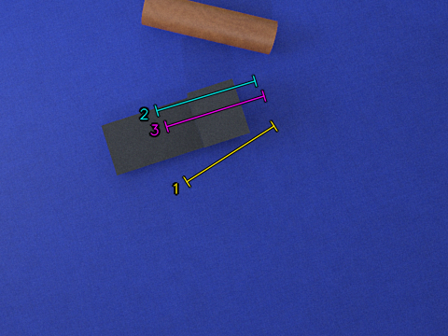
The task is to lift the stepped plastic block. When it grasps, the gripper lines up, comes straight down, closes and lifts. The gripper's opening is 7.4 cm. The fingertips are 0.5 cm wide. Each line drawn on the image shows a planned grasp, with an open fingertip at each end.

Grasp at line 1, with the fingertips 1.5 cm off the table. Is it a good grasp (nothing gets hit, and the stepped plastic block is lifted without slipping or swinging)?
No
